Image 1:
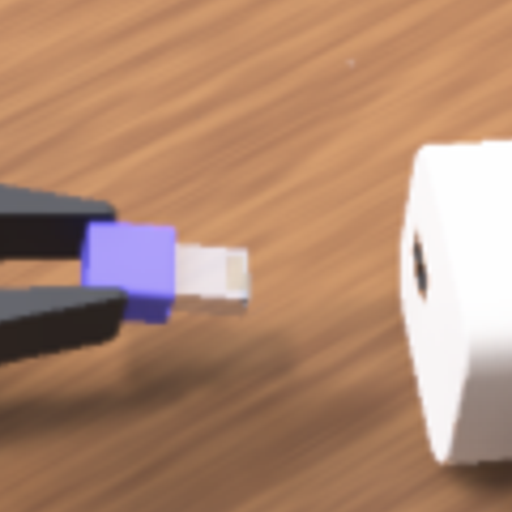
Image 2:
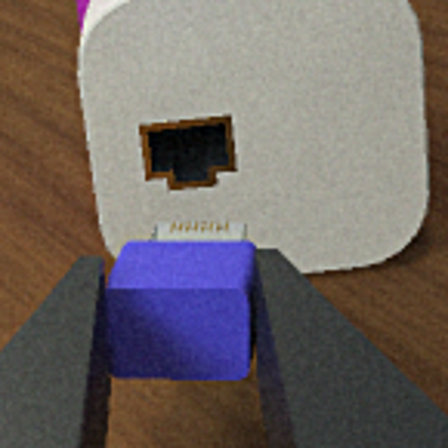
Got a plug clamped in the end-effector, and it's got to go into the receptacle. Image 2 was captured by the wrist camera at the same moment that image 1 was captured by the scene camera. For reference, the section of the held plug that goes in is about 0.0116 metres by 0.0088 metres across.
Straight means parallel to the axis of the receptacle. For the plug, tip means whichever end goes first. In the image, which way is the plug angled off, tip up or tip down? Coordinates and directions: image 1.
Tip down
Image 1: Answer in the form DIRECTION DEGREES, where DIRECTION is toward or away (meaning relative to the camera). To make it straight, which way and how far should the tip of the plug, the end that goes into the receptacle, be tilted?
toward 3
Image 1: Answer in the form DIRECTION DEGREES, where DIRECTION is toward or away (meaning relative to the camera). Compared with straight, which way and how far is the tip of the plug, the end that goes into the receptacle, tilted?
away 3
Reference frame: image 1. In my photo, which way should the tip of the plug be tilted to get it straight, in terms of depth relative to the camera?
Toward the camera
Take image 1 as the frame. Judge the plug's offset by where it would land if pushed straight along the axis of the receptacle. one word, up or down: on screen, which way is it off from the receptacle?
down
